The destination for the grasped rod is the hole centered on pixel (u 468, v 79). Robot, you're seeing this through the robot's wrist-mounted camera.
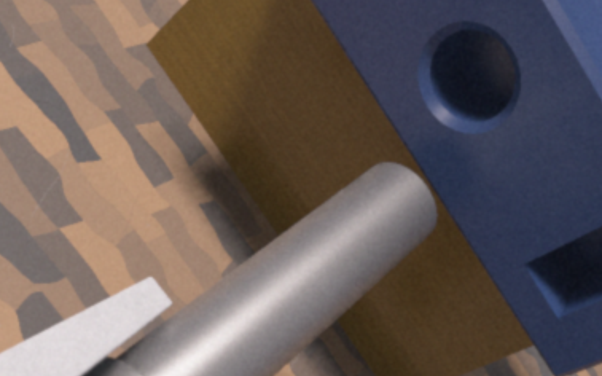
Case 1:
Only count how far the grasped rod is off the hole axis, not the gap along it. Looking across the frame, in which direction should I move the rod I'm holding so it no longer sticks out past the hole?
To the right.

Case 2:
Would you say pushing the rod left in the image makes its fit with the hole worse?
Yes

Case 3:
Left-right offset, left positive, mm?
11 mm

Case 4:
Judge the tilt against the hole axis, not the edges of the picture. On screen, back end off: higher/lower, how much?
Lower, 9.9°

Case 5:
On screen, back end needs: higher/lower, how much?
Higher, 9.9°

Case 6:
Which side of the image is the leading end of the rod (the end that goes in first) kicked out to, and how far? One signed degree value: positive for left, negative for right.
-9.2°

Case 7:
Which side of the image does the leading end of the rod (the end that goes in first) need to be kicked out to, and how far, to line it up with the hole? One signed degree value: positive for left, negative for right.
9.2°

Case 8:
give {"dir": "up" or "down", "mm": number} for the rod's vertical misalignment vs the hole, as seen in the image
{"dir": "down", "mm": 26}

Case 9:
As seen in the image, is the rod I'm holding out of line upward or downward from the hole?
downward

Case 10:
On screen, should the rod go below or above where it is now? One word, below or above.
above
